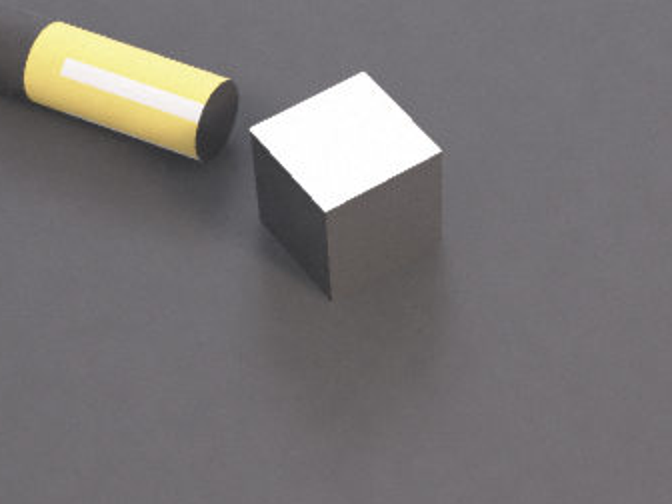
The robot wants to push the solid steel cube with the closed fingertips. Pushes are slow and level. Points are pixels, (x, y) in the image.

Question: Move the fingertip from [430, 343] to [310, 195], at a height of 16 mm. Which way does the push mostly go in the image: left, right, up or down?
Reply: up

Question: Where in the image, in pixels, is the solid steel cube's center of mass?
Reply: [347, 186]

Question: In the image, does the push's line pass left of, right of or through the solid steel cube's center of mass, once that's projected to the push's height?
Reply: Left of it

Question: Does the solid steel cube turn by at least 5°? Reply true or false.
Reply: true
